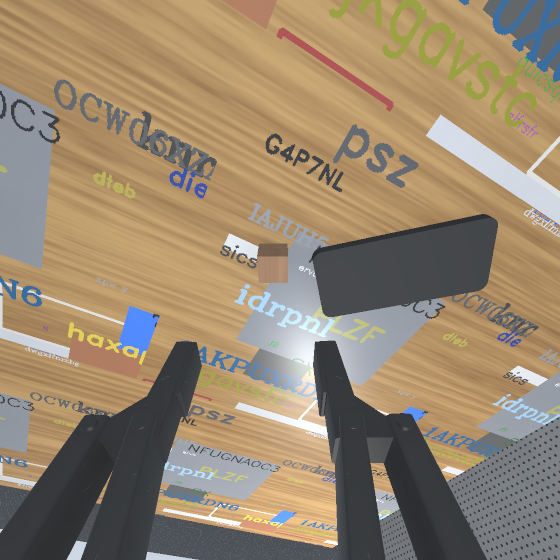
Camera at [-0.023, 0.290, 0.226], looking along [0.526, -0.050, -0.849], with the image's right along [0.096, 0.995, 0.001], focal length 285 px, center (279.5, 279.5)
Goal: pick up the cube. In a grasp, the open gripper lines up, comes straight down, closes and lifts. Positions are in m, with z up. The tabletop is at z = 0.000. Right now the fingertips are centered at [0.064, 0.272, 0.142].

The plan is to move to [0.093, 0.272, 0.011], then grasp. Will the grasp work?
Yes
